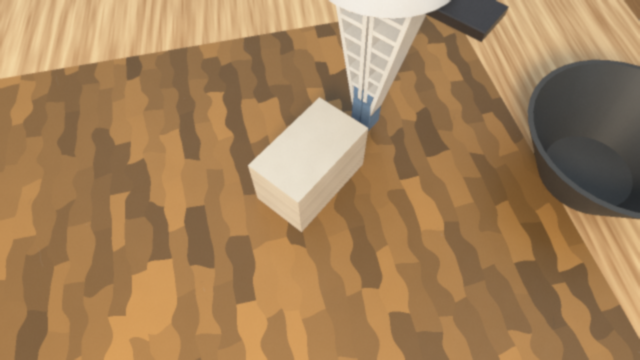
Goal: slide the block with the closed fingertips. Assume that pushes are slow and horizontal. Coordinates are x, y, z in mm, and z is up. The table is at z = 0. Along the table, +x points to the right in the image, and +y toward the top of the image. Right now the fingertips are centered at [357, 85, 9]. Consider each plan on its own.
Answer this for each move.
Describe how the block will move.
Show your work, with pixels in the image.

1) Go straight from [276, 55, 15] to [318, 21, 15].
Center of mass: [310, 164]
Path: [255, 149] to [312, 191]
Looking along the push, its line passes 12 mm right of the center of mass.
Pushing on the right turns it counterclockwise.
Answer: It slides, and turns counterclockwise by about 35° (seen from above).

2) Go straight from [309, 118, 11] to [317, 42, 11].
Center of mass: [310, 164]
Path: [301, 86] to [311, 168]
Looking along the push, its line passes 1 mm left of the center of mass.
The fingertip meets that side 44° from head-on, so it slides along it, and the force ends up left of the center of mass.
That turns it clockwise.
Answer: It slides, and turns clockwise by about 15° (seen from above).
